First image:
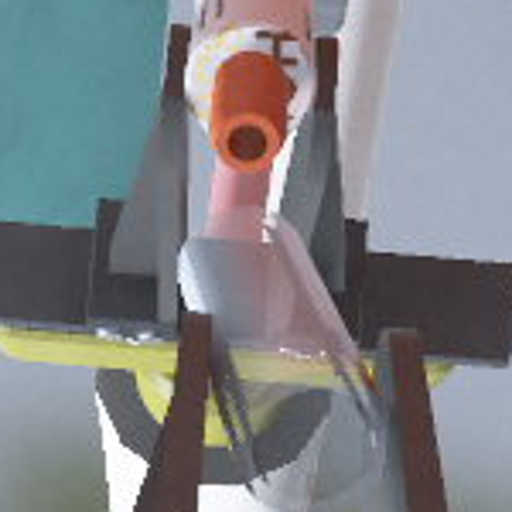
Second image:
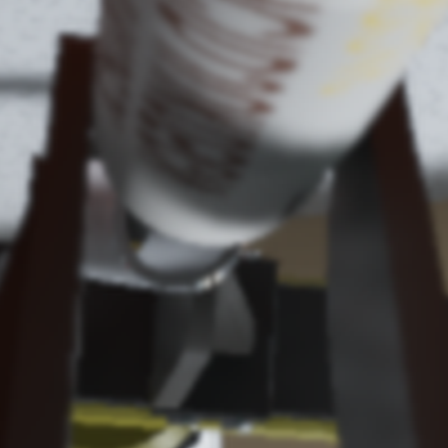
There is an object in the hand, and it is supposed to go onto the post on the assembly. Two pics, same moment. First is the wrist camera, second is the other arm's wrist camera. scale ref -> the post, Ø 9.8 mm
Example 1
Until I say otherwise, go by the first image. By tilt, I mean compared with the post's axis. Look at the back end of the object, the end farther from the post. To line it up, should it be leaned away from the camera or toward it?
Away
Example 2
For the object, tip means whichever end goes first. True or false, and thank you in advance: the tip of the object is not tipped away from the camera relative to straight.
False
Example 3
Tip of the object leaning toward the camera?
No
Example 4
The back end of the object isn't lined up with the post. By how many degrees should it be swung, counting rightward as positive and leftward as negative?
-9°
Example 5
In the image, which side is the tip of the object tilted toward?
Left
